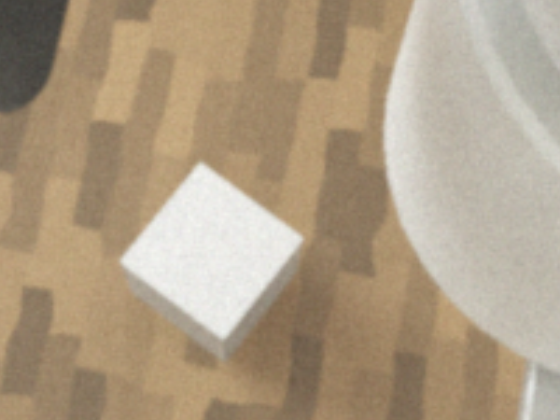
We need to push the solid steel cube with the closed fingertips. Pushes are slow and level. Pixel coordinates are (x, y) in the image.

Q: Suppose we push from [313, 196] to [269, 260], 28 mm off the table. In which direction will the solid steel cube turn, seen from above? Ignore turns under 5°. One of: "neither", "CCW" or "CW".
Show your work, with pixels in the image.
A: In the image, it goes mostly down.
The center of mass is at [213, 266]. Projected to the push's height, it's at [212, 261].
The push's line passes right of the center of mass.
Pushing down, right of the center of mass, turns it clockwise.
Answer: CW
